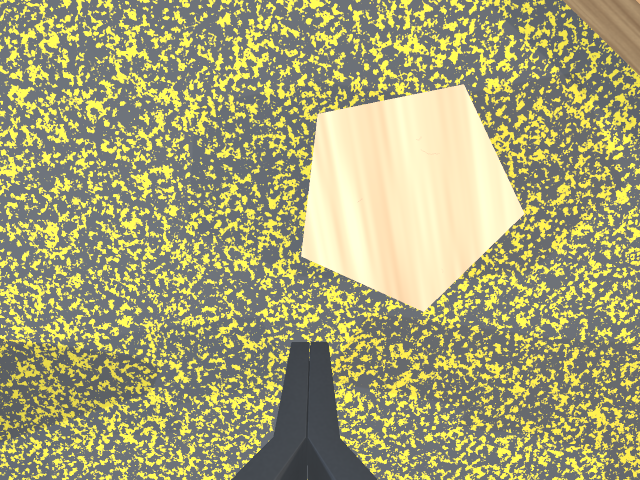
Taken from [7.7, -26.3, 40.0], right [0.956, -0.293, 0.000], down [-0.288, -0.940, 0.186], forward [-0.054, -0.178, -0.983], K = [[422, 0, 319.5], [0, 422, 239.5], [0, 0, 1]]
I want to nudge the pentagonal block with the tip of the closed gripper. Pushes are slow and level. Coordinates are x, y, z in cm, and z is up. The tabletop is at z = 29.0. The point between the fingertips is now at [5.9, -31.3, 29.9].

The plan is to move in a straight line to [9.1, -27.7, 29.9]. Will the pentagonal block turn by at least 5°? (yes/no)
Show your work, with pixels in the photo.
The push goes from [309, 368] to [393, 202].
In the photo, it goes mostly up.
The center of mass is at [397, 195].
The push's line passes through the center of mass.
Pushing up, through the center of mass, slides it with almost no turn.
Answer: no

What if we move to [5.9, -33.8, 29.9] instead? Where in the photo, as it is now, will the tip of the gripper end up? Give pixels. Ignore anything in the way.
[338, 452]
